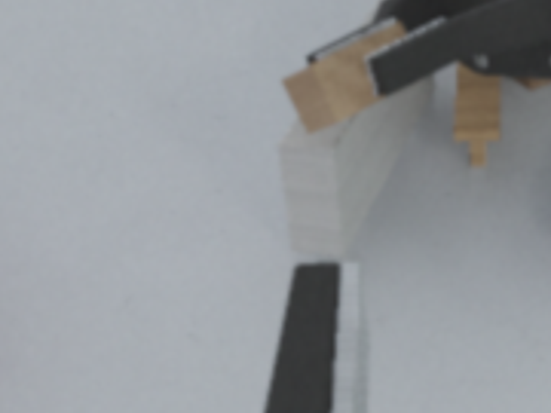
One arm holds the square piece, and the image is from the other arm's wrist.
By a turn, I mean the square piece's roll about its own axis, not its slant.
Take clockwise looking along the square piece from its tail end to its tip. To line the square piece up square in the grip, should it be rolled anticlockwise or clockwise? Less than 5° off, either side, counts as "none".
Anticlockwise
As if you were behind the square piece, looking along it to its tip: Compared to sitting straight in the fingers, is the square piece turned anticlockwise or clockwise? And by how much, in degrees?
17° clockwise
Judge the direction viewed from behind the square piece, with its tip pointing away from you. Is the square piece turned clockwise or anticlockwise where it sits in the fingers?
Clockwise
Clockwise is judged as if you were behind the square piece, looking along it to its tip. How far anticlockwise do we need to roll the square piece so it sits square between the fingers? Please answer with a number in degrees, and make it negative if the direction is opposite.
+17
